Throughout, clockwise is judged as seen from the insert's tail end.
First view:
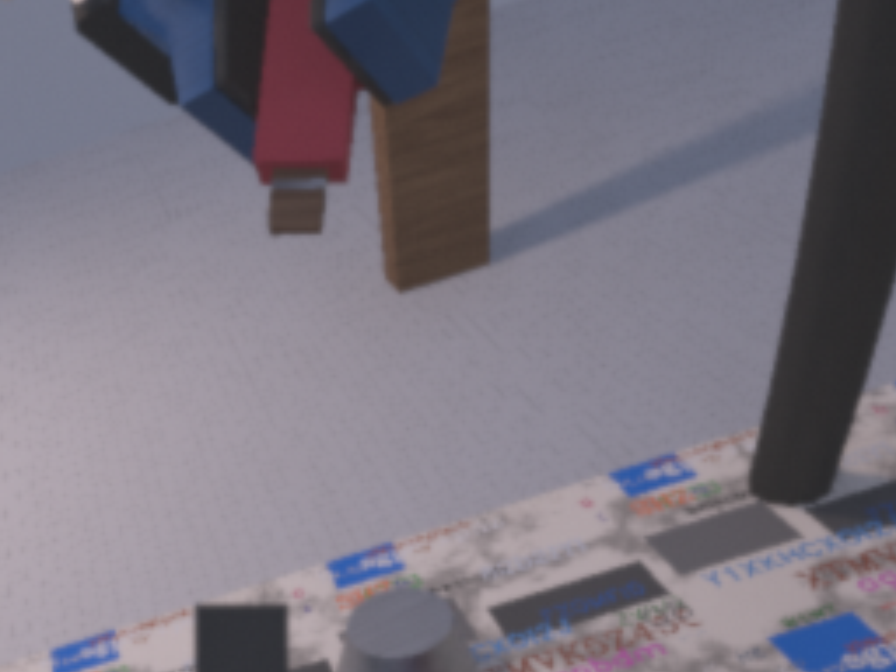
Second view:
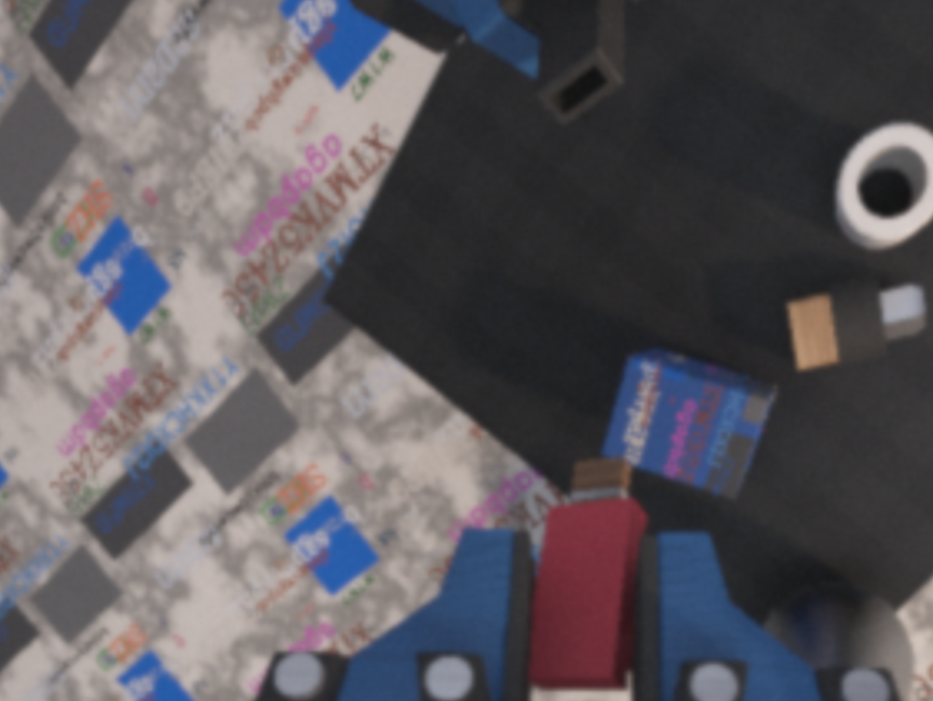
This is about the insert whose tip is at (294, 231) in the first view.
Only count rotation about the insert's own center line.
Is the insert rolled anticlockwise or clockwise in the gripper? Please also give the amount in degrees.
anticlockwise, 24.7°
